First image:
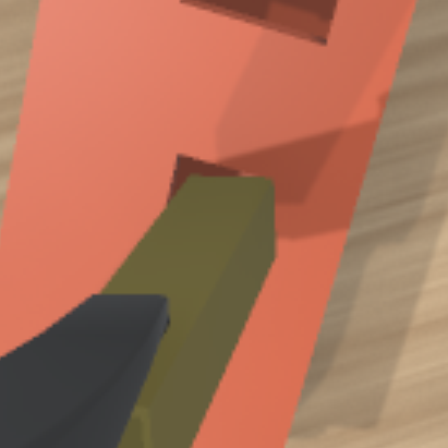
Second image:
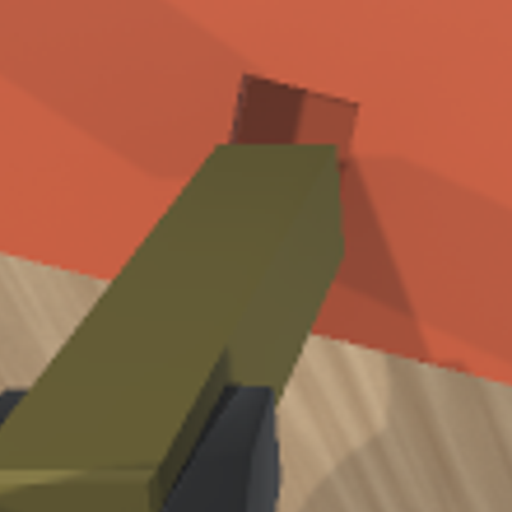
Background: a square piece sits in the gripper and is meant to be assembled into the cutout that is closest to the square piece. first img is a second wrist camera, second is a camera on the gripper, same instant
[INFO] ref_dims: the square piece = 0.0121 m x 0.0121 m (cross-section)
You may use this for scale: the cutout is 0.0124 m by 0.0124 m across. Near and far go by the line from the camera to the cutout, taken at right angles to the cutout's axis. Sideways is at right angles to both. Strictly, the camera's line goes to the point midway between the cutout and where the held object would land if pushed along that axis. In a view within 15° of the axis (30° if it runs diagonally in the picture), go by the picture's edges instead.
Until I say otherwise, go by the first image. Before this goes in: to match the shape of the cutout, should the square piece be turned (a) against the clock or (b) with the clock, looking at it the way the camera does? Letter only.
b
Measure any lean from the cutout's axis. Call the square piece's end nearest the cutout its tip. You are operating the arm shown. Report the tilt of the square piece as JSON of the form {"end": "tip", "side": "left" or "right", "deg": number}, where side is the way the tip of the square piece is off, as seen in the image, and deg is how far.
{"end": "tip", "side": "right", "deg": 2.0}
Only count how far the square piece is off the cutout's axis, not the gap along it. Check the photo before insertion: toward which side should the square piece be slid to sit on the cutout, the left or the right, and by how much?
The left, 4.0 mm
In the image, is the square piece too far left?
No
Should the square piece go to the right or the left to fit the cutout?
It should go to the left.
